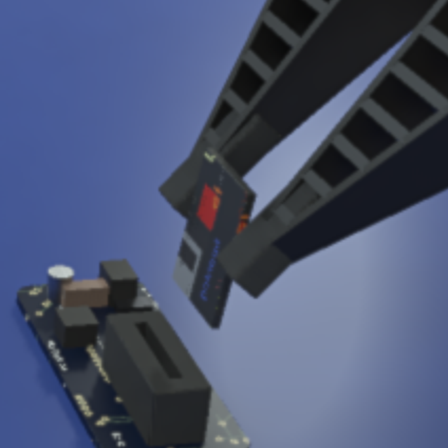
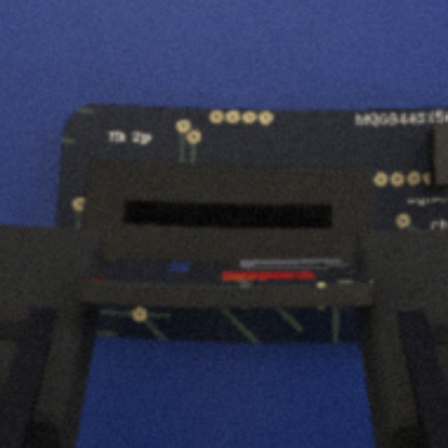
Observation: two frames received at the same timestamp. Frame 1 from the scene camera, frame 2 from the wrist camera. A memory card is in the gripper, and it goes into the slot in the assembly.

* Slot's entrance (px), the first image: [158, 349]
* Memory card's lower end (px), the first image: [194, 303]
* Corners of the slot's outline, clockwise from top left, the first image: [133, 322], [147, 321], [183, 377], [169, 379]
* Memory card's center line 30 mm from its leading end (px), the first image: [228, 178]
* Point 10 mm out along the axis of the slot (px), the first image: [162, 310]
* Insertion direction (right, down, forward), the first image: [-0.01, 0.85, 0.52]
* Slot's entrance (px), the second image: [227, 215]
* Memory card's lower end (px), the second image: [228, 269]
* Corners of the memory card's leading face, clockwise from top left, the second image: [118, 257], [338, 258], [338, 276], [118, 275]
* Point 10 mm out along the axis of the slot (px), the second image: [226, 206]
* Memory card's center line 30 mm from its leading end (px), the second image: [228, 294]
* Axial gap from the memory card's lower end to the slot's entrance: 10.9 mm
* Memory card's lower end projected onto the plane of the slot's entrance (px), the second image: [229, 274]
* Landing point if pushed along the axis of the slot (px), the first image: [189, 346]
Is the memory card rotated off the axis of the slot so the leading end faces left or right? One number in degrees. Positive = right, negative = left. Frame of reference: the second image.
-1
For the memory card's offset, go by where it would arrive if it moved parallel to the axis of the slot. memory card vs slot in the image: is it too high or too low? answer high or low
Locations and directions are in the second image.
low
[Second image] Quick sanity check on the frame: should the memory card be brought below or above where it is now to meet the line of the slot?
Above
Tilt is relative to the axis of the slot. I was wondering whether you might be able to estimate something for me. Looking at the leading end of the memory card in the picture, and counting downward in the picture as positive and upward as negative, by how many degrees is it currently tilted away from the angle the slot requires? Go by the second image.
-8°
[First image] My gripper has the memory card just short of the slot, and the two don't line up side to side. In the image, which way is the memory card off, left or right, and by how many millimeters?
Right, 6.7 mm
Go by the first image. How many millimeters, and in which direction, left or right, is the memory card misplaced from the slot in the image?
6.7 mm, right
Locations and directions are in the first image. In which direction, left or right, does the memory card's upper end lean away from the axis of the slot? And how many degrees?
Right, 7°
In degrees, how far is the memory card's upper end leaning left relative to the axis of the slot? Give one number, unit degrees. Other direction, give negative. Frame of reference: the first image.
-7
